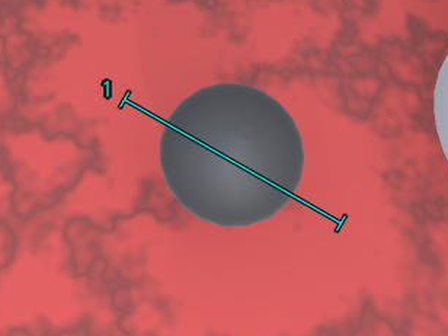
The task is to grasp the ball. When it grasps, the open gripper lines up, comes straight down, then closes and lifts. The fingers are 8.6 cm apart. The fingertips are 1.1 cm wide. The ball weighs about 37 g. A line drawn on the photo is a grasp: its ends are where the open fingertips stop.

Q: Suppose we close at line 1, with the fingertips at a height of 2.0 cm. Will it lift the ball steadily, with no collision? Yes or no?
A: Yes
